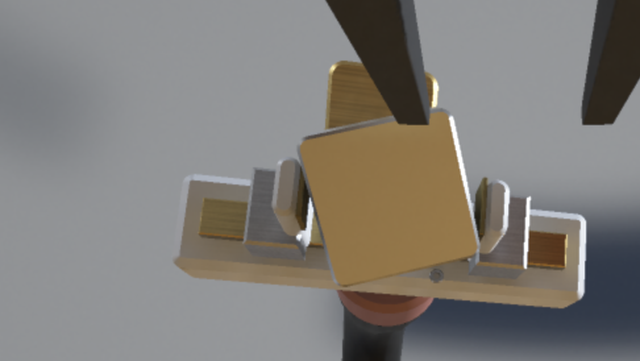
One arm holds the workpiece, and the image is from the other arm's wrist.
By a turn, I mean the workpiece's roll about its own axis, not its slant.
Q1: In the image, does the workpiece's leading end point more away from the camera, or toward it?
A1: toward

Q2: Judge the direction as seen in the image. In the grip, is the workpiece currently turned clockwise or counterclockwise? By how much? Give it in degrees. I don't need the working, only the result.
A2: counterclockwise, 19°
